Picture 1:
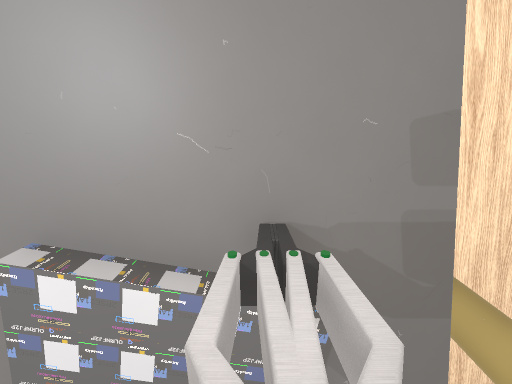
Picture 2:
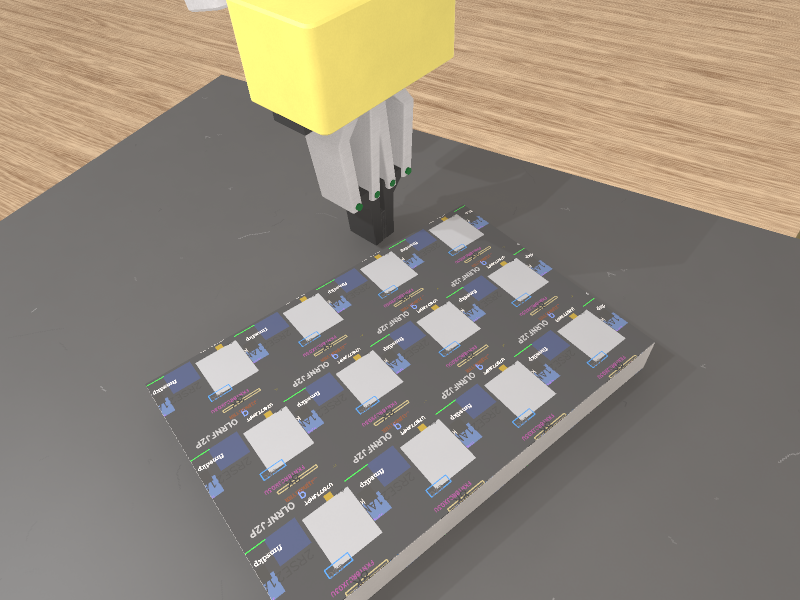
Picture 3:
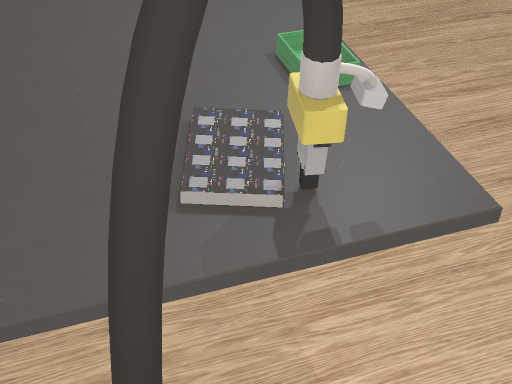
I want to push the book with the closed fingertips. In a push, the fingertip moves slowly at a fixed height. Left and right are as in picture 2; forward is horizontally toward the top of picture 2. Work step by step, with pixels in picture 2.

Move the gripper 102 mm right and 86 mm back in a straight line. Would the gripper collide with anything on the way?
Path of the gripper's tip: (372, 231) to (549, 327)
Height above the table: 5 mm to 5 mm
After 24 mm, a finger hits the book at (402, 239).
Answer: Yes.
